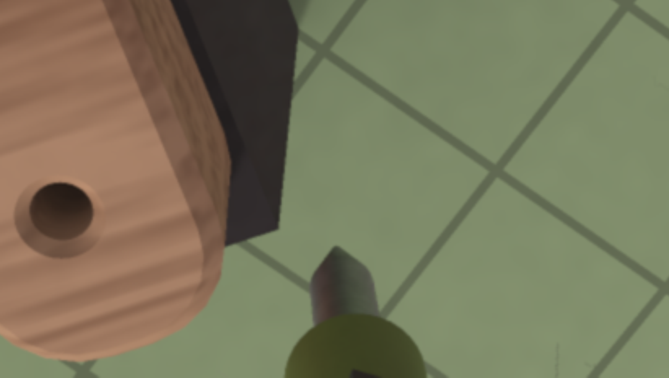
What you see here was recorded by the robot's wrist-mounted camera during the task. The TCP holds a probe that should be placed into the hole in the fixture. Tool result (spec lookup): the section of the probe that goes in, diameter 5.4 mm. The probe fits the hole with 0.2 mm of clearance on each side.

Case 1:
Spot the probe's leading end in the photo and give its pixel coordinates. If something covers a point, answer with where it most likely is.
[336, 249]
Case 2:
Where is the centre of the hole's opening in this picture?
[59, 217]
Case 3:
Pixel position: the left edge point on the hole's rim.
[27, 214]
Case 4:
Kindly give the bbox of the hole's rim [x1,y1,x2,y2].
[27, 188, 92, 246]
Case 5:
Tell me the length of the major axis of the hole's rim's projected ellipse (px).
65 px
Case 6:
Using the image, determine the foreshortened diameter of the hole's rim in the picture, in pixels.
58 px
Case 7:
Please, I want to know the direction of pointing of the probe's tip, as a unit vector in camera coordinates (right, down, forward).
[-0.03, -0.22, 0.98]
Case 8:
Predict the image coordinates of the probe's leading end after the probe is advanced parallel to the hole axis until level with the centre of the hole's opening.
[335, 233]
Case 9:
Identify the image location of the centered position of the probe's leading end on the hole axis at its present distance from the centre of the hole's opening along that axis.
[55, 233]
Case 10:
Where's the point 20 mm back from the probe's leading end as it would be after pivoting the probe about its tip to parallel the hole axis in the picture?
[341, 370]
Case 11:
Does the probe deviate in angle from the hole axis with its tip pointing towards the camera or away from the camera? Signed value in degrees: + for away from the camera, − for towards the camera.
5
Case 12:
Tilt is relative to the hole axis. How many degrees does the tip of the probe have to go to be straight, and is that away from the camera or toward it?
5°, toward the camera
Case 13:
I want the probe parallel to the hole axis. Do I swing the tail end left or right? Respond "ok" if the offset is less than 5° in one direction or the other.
ok
